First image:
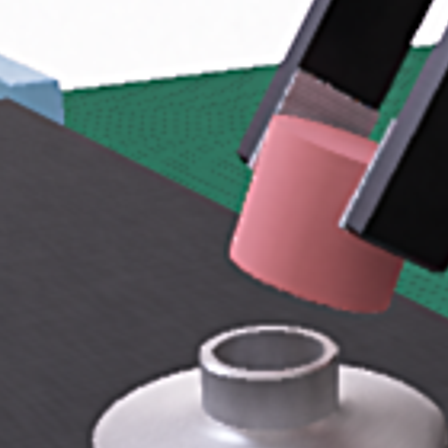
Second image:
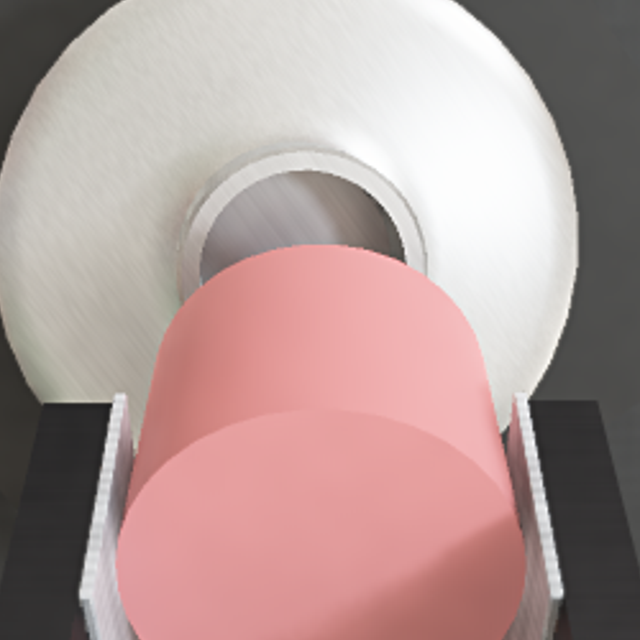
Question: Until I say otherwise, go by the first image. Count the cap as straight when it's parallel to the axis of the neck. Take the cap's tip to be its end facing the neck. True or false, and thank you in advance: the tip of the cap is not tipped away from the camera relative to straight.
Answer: True
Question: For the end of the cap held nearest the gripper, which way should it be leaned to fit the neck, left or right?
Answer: left
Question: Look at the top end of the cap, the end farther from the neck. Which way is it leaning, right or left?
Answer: Right
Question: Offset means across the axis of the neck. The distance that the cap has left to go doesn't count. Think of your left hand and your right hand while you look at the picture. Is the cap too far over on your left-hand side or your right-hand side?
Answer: It's too far over on the right-hand side.
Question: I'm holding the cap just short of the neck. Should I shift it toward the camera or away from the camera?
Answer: I should shift it toward the camera.
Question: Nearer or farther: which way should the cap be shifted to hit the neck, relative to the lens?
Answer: Nearer
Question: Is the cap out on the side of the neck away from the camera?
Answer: Yes
